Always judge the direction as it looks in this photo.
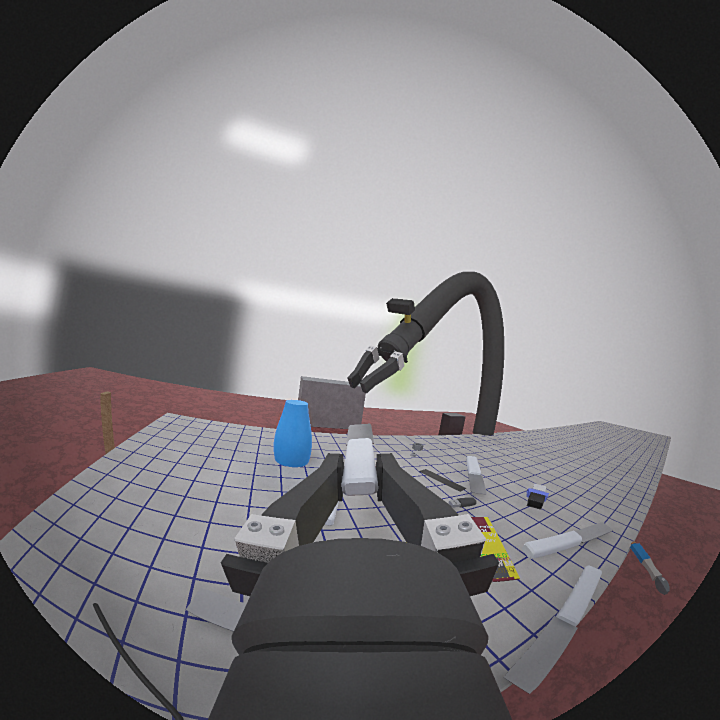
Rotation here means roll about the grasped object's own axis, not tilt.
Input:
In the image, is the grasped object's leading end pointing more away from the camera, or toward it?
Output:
away

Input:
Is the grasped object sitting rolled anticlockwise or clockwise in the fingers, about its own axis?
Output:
anticlockwise
